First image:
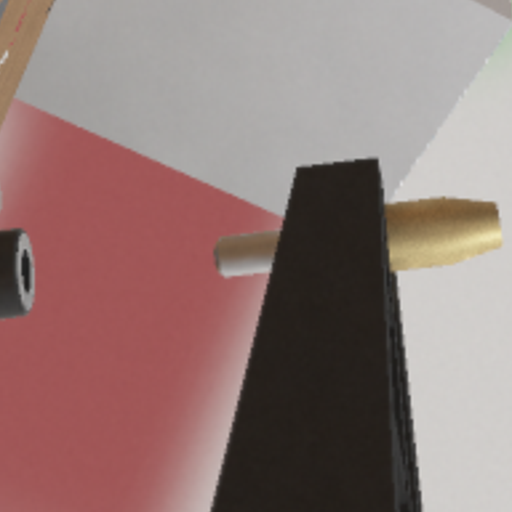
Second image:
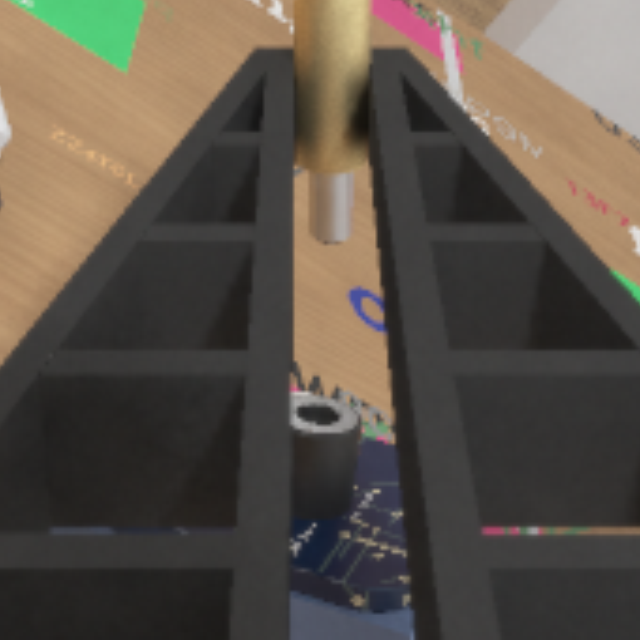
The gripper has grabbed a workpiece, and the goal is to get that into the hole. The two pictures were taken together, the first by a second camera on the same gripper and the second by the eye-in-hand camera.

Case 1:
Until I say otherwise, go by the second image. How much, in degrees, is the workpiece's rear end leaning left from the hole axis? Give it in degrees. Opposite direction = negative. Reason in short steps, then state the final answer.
Leading end at (330, 237)
30 mm back along its center line: (332, 14)
If it were straight, that would be at (359, 6)
The difference has a component of 25.7 px left
At about 8.28 px/mm, that's 25.7 / 8.28 = 3.1 mm
Its rear end leans asin(3.1 / 30) = 6° that way, so its leading end points right
Final answer: 6

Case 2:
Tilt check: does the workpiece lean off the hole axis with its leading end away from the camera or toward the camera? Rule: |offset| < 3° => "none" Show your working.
If it were straight, the workpiece would be seen about 70° from end-on
It's seen about 62° from end-on
Its rear end leans 70 - 62 = 8° toward the camera, so its leading end points away from the camera
Final answer: Away

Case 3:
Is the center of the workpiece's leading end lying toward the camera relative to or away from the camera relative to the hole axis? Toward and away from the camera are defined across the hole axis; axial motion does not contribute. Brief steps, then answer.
The second image: leading end at (330, 237), hole at (318, 414)
The first image: leading end at (217, 257), hole at (26, 271)
Let g be the gap along the axis, d the offset away from the second image's camera, and s the offset to the right in the second image
s ≈ -1.3 mm
In the second image it looks 21.7 mm out along the axis: 0.9 g + 0.45 d = 21.7
In the first image it looks 1.2 mm across the axis (down is positive): -0.59 d + 0.81 s = 1.2
Solving: g = 26.0 mm, d = -3.8 mm
Final answer: Toward

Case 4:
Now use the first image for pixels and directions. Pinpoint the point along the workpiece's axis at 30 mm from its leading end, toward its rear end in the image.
(435, 231)

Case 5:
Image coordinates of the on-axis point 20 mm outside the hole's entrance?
(172, 253)

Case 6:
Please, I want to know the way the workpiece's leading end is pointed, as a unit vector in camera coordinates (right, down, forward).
[-0.99, 0.13, 0.06]

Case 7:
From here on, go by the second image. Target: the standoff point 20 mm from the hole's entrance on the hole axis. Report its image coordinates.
(336, 273)

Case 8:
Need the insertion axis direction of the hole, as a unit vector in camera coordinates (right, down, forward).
[-0.11, 0.97, 0.22]

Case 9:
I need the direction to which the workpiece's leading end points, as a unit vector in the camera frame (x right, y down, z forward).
[0.00, 0.94, 0.35]

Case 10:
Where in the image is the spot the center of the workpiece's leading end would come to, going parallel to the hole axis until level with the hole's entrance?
(307, 426)

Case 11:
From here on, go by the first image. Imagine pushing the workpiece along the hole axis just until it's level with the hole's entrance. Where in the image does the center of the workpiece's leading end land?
(20, 281)

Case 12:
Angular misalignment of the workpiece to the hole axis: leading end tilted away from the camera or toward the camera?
Away

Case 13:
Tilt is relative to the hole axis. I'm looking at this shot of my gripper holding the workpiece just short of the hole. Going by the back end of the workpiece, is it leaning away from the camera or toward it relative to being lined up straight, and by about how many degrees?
Toward the camera, 10°
